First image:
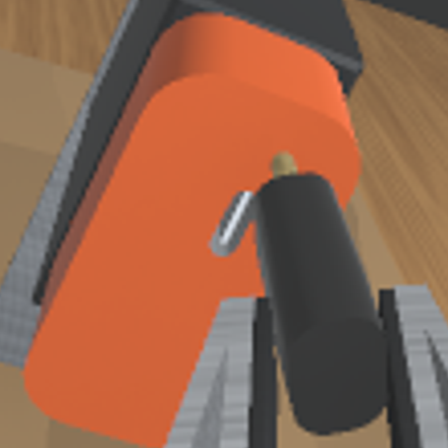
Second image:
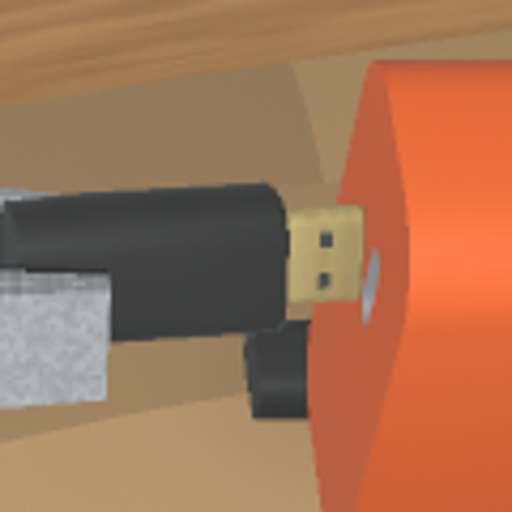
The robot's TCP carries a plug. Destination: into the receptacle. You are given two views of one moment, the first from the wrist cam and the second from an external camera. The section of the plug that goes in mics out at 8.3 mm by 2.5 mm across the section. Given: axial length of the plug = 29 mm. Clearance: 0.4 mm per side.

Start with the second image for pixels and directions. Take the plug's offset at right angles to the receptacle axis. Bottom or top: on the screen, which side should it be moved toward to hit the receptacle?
bottom

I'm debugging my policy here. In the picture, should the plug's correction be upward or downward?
Downward

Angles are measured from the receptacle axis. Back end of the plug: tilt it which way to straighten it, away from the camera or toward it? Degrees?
Away from the camera, 5°

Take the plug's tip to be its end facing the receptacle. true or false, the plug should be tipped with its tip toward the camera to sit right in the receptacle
true

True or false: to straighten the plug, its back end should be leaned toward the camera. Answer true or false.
false

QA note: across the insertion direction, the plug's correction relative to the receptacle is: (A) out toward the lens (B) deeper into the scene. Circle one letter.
B

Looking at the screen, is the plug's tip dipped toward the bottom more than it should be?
No

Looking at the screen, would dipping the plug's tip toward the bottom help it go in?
Yes

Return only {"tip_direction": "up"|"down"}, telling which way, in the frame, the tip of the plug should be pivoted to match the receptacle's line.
{"tip_direction": "down"}
